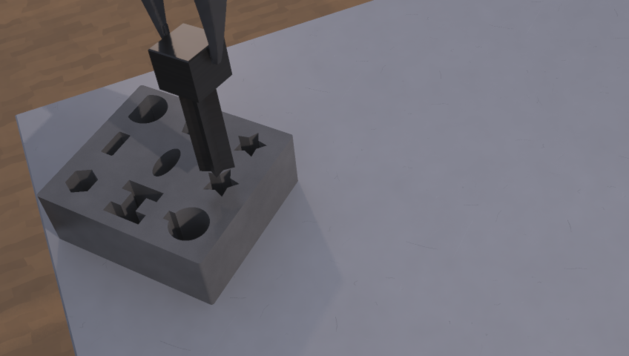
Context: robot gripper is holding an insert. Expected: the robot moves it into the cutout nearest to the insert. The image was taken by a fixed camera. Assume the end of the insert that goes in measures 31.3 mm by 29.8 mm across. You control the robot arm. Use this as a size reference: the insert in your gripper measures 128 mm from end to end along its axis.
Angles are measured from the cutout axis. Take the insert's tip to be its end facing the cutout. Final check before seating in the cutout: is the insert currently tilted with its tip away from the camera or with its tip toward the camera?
It is tilted with its tip 7° toward the camera.

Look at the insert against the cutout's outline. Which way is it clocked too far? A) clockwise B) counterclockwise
A

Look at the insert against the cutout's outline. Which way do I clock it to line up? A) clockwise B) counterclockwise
B

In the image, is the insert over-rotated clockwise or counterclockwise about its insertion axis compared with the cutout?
clockwise
